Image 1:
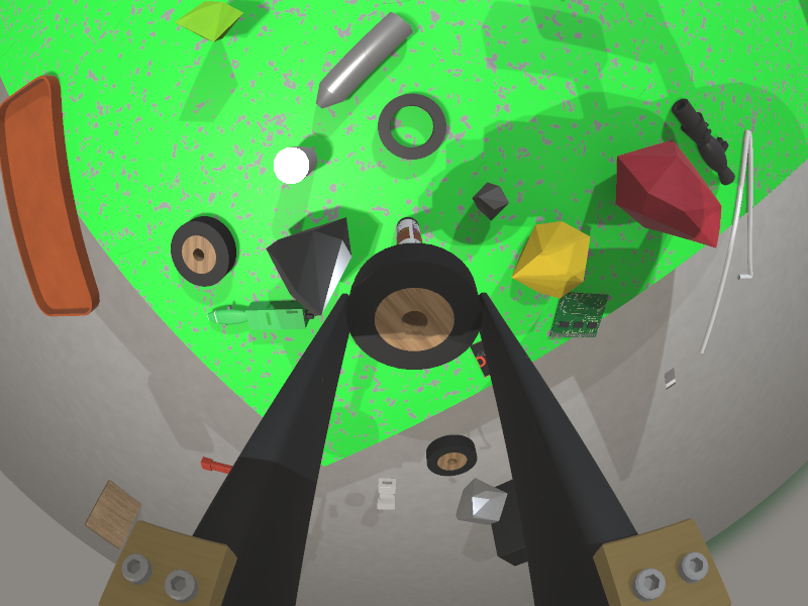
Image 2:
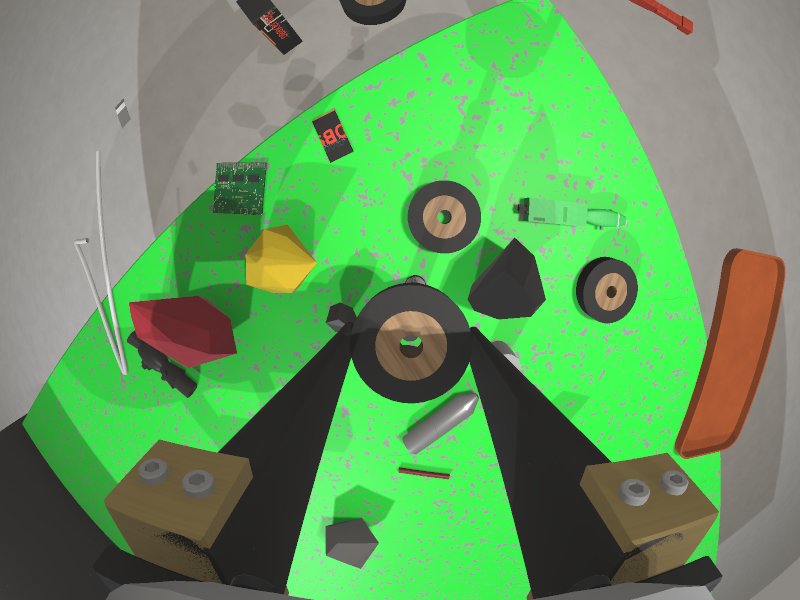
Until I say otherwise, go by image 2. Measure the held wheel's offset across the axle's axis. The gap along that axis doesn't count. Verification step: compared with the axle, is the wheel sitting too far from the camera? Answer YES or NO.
YES
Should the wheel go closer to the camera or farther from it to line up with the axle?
Closer
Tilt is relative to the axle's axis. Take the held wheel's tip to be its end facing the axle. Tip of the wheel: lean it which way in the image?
Right
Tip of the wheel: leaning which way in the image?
Left
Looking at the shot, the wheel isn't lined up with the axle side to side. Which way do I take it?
Left
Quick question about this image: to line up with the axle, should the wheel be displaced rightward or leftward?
It should be displaced leftward.
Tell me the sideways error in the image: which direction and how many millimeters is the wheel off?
Right, 0.7 mm
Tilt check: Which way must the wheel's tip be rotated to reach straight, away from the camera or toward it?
The tip must be rotated 7° toward the camera.
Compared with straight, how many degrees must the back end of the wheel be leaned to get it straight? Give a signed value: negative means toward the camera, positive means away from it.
+7°
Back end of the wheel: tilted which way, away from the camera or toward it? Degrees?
Toward the camera, 7°
